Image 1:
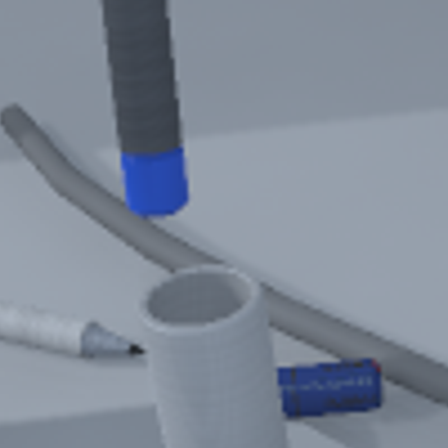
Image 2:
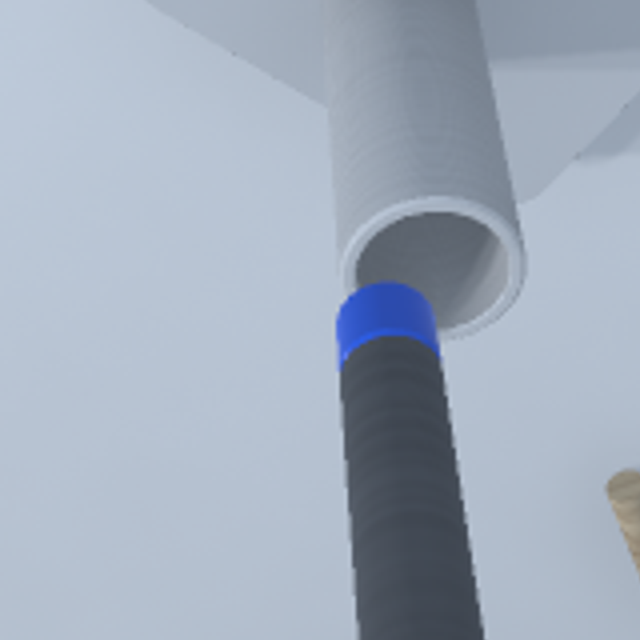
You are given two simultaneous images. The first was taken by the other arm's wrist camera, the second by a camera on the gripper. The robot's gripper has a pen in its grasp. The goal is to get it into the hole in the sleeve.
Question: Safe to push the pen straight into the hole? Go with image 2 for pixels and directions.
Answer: Not yet. Swing the pen's tail end 8 deg farther from the camera, pivoting on its leading end. Move the pen 4.5 mm right and 4.7 mm farther from the camera. Then guide it straight in.
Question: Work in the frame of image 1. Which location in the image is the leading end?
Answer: [159, 209]
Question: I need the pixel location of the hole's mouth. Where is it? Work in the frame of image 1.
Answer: [199, 296]
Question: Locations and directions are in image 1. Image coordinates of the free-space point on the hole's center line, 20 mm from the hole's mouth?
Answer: [175, 157]
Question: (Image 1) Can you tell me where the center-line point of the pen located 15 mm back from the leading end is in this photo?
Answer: [145, 97]
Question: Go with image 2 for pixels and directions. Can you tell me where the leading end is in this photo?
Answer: [385, 317]
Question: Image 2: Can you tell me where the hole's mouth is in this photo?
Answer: [433, 274]
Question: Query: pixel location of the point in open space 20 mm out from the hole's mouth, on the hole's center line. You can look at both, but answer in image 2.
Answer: [454, 432]
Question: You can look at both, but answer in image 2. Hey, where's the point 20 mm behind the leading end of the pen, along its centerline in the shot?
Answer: [401, 466]
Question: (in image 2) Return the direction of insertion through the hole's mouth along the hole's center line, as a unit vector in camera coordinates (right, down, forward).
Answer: [-0.12, -0.61, 0.78]
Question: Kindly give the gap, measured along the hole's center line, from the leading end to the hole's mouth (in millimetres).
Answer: 10.5
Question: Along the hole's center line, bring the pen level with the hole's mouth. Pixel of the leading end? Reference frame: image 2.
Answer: [377, 239]
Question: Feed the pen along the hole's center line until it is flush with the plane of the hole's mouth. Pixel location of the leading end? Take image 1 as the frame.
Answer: [171, 279]
